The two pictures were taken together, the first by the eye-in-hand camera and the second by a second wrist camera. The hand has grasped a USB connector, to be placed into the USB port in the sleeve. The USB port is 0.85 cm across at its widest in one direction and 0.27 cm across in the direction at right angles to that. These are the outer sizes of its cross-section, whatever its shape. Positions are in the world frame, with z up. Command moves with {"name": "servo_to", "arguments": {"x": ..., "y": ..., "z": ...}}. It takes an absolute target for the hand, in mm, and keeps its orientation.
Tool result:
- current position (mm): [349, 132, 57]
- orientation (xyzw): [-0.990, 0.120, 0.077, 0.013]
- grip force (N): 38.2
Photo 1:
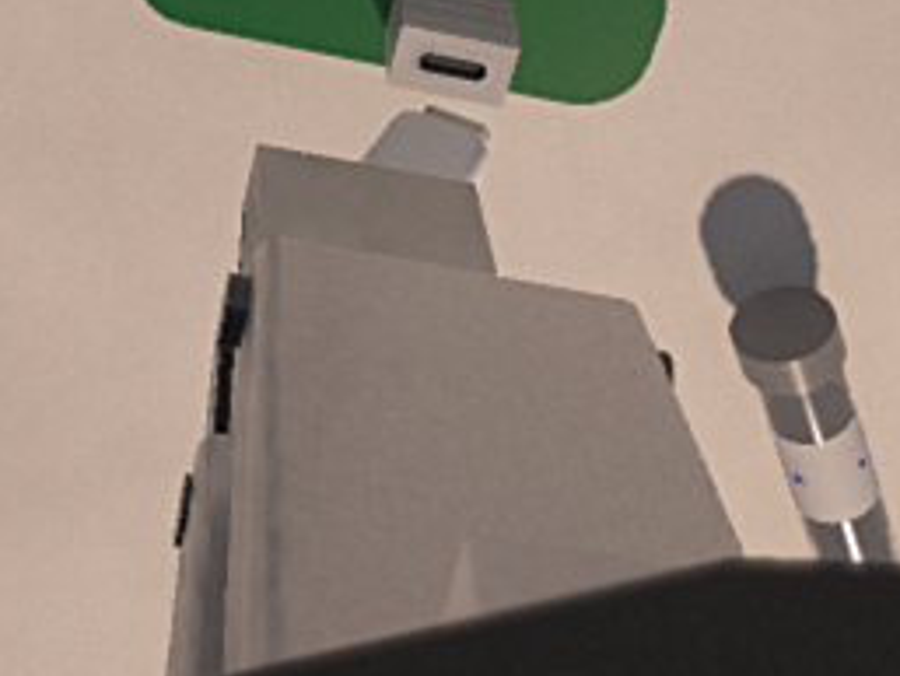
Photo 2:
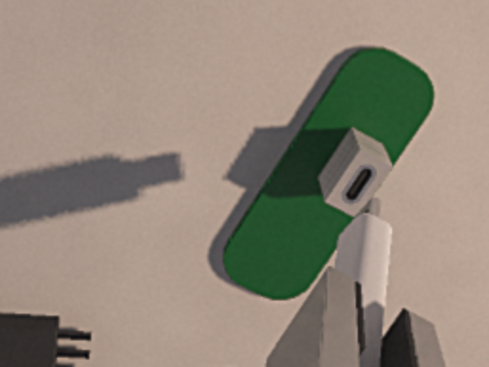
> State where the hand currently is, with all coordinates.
[349, 132, 57]
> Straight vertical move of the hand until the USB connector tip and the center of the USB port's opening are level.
{"name": "servo_to", "arguments": {"x": 349, "y": 132, "z": 45}}
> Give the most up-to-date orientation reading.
[-0.990, 0.120, 0.077, 0.013]
